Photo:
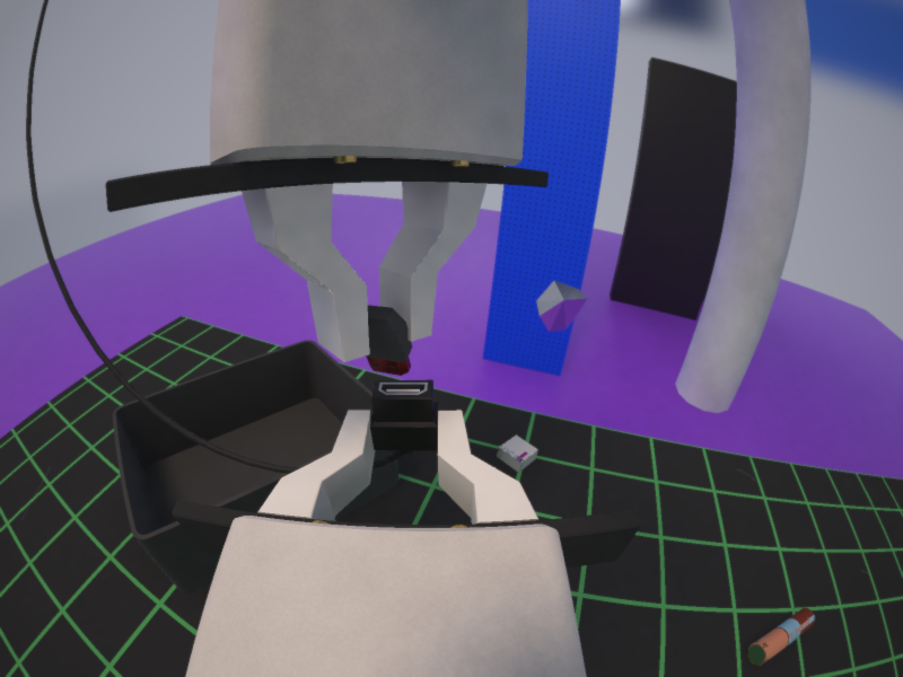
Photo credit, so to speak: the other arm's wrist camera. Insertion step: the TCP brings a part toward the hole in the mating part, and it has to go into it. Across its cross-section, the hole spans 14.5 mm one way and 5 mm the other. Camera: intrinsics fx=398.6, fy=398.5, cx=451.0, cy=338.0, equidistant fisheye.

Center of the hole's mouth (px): x=402, y=388
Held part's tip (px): x=389, y=368
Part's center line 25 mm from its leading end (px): x=371, y=314
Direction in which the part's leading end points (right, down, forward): [0.09, 0.67, 0.74]
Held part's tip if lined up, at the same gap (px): x=401, y=372
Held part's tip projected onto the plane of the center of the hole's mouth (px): x=391, y=384
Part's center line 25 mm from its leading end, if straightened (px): x=383, y=299
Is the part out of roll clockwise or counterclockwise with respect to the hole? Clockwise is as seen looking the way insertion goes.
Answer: Clockwise
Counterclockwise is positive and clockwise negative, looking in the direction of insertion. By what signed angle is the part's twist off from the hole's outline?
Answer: -17°
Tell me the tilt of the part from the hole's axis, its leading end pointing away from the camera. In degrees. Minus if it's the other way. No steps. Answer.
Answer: 17
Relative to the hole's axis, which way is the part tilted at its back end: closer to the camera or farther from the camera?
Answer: Closer
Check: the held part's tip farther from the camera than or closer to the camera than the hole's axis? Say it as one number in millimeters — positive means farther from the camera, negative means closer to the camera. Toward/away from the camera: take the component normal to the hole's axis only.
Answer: 3
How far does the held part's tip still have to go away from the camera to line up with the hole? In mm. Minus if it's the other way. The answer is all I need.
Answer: -3
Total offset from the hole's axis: 5 mm
